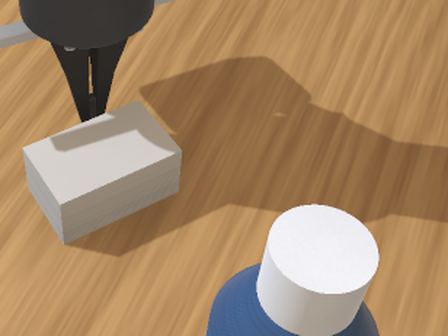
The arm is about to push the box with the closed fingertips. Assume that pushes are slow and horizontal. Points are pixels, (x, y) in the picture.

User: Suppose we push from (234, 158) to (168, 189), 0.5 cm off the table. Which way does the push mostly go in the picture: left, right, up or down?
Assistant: left

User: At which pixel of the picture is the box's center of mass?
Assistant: (102, 170)

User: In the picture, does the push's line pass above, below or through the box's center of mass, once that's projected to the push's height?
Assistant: Below it

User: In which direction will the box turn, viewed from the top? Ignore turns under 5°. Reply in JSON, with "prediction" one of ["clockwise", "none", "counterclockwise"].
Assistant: {"prediction": "clockwise"}
